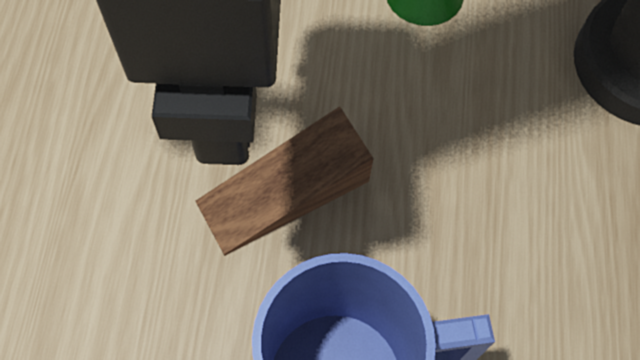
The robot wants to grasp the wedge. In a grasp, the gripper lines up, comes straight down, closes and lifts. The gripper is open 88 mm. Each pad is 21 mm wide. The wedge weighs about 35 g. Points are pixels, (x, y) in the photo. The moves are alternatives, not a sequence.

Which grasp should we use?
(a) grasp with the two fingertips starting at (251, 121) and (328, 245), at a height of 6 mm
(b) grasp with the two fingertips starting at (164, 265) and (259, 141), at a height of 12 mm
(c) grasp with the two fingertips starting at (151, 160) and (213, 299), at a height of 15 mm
(a)

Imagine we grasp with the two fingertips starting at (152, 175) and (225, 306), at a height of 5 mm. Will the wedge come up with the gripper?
No

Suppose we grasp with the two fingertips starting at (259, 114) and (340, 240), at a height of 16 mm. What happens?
It's held firmly, and lifts cleanly.
